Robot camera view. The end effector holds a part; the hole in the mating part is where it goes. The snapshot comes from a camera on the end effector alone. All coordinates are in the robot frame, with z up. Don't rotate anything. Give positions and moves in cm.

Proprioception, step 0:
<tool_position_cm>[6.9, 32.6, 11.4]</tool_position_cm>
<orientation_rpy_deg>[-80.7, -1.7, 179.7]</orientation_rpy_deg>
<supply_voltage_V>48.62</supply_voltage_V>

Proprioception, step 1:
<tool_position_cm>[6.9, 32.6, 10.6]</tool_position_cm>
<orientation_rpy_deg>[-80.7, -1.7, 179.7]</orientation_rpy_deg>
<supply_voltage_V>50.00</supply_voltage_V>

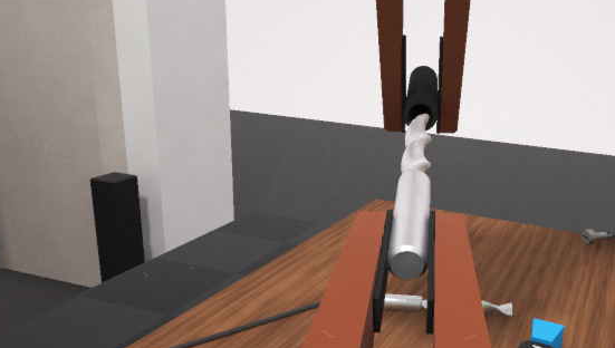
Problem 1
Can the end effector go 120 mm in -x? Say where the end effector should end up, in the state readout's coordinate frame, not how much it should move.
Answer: [-5.1, 32.6, 10.6]
